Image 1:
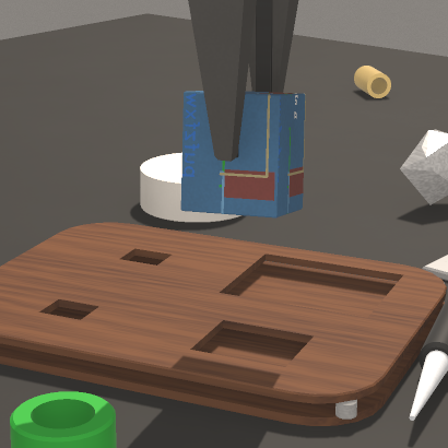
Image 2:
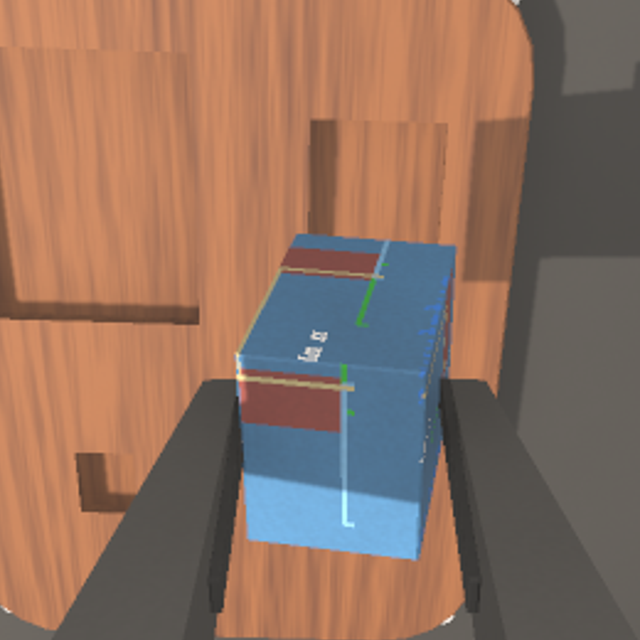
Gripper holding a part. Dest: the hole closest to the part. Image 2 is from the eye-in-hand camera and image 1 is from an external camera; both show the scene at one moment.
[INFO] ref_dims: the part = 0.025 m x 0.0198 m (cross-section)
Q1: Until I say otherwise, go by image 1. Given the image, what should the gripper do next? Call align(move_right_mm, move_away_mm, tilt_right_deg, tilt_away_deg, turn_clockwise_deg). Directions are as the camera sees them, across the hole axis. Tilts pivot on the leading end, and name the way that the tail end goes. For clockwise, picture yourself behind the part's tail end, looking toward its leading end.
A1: align(2.9, -1.9, -1, -11, 2)
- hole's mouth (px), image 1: [252, 342]
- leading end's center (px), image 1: [242, 210]
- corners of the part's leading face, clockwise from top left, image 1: [180, 211], [211, 202], [302, 209], [276, 218]
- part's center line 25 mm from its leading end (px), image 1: [245, 110]
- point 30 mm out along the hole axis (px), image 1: [254, 231]
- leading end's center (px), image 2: [375, 327]
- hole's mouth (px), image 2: [375, 203]
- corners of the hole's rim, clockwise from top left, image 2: [310, 118], [448, 123], [435, 281], [307, 277]
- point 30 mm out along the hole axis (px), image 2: [380, 286]
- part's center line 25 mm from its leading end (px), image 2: [338, 439]
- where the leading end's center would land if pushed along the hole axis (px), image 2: [369, 224]
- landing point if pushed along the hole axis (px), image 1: [241, 339]
